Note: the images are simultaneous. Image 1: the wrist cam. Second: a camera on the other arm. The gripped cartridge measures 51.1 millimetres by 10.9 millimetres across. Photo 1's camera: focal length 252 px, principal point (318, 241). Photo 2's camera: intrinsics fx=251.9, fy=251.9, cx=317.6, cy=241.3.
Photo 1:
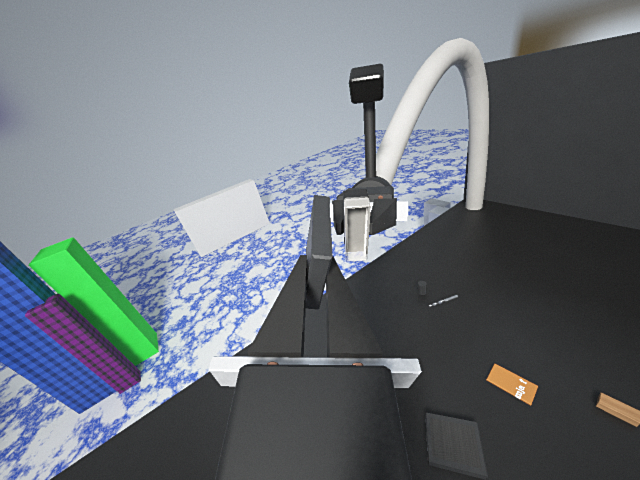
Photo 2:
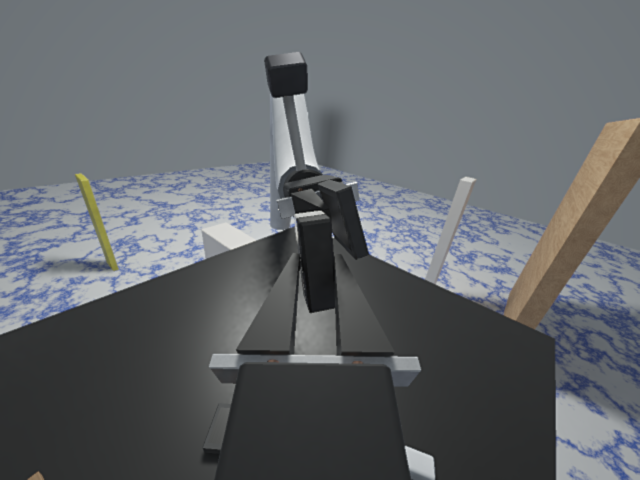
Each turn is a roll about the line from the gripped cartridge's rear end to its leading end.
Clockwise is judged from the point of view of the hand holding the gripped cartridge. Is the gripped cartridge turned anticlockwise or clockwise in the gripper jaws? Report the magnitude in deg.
Clockwise, 7°
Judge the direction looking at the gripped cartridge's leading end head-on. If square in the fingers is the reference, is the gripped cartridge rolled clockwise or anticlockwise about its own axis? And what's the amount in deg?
Anticlockwise, 7°
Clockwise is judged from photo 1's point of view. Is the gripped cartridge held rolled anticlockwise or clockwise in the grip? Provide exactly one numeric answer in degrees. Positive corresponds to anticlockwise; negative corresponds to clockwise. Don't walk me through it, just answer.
-7
